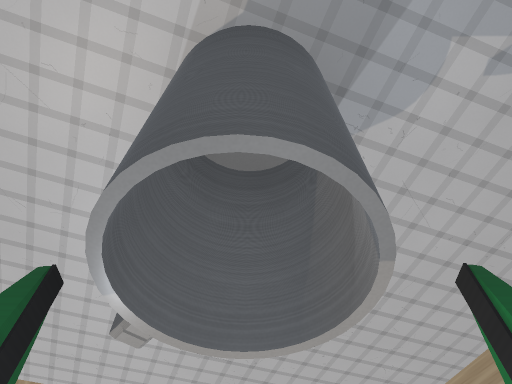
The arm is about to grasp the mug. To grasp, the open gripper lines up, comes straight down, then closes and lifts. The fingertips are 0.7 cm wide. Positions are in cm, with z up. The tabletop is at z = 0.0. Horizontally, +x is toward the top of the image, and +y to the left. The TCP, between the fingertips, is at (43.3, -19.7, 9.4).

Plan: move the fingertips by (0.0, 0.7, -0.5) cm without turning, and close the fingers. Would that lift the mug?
Yes.

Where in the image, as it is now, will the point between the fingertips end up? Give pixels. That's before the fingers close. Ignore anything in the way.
(232, 258)

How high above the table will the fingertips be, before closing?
8.8 cm
